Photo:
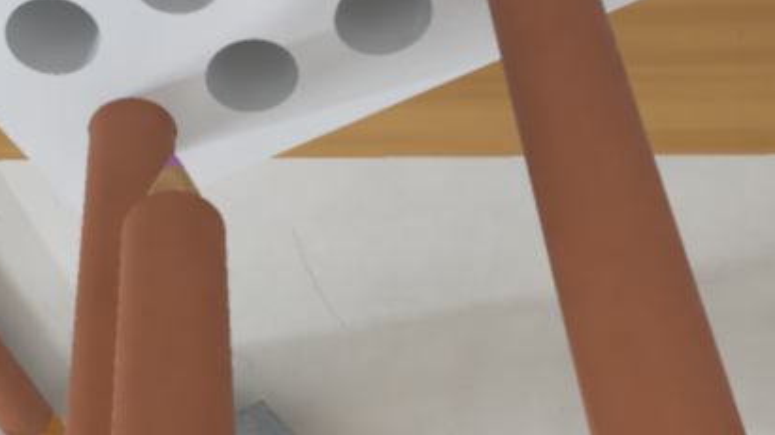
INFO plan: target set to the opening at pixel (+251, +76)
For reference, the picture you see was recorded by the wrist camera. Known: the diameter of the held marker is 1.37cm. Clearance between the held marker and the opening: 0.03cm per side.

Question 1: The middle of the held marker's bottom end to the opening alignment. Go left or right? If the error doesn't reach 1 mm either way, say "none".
Right
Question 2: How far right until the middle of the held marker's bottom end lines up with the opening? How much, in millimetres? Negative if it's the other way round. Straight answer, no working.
11.6
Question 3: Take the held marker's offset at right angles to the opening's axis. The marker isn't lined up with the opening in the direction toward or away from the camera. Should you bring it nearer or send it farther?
Farther
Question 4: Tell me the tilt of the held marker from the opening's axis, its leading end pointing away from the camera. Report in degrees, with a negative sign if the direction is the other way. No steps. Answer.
8.8
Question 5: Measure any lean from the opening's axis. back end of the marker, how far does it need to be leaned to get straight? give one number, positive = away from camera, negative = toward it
+8.8°
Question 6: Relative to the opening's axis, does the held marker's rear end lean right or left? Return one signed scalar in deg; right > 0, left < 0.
0.9
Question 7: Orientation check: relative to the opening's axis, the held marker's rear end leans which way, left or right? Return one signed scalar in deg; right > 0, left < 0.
0.9
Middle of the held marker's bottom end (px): [174, 159]
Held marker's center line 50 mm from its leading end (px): [173, 412]
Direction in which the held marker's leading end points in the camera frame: [0.00, -0.68, 0.73]
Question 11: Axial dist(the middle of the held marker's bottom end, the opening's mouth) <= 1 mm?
No
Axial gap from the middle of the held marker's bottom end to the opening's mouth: 19.0 mm
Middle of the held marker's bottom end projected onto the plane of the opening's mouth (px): [175, 73]
